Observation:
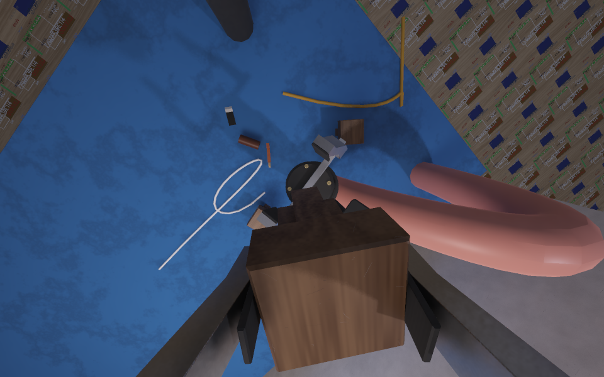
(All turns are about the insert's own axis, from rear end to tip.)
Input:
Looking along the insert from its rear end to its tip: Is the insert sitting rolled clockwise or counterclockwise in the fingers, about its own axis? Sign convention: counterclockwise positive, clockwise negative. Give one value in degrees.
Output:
+6

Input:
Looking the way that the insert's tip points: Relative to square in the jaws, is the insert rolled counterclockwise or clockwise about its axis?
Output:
Counterclockwise

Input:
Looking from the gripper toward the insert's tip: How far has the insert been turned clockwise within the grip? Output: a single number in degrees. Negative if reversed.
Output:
-6

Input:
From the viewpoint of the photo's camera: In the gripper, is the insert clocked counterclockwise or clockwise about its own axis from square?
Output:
Counterclockwise

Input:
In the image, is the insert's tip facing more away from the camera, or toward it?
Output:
Away
